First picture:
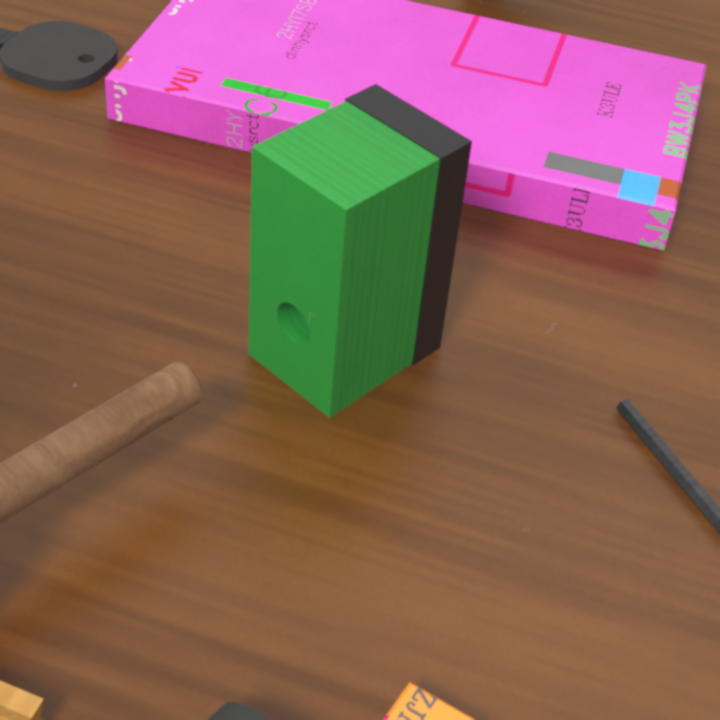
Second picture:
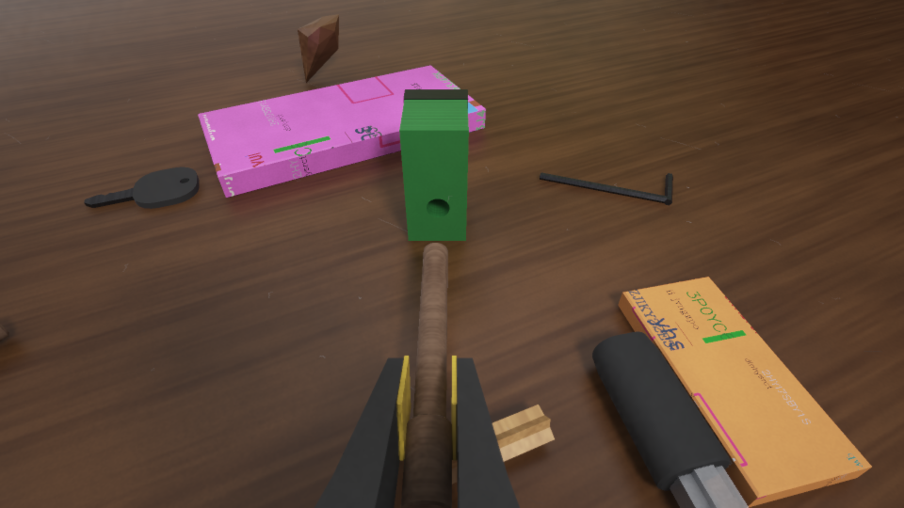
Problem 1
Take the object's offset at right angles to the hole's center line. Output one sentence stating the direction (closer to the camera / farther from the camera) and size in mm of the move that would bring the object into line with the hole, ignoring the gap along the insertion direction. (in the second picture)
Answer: Move it 1 mm farther from the camera.
